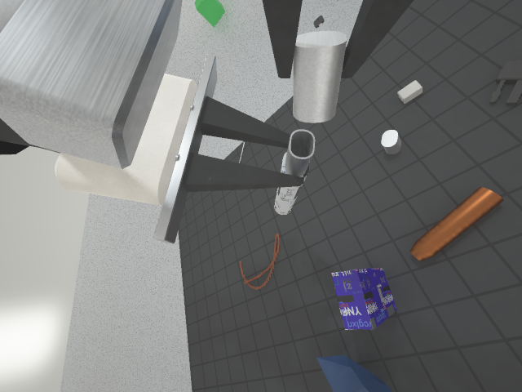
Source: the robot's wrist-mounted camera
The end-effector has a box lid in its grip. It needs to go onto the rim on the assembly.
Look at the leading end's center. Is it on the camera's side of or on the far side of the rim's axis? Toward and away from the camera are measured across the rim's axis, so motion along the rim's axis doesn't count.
camera's side

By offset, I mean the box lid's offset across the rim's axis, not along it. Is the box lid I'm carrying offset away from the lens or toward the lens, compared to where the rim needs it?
It's offset toward the lens.

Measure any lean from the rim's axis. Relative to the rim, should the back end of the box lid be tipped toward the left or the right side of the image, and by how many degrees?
Toward the right side, 13 degrees

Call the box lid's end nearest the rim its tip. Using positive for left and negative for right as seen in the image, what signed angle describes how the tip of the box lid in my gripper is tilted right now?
-13°

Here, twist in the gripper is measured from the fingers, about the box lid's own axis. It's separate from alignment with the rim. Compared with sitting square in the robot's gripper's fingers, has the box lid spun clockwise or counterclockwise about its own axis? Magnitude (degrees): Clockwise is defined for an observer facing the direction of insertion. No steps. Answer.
clockwise, 9°

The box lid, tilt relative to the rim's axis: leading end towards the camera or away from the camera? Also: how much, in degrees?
towards, 22°
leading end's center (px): (313,110)
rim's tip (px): (302,143)
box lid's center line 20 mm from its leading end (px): (318,55)
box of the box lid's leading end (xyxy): [293, 98, 335, 123]
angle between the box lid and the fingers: 25°
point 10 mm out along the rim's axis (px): (305,133)
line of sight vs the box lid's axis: 64°
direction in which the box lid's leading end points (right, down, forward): [0.10, 0.68, 0.72]
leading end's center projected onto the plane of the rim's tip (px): (301,148)
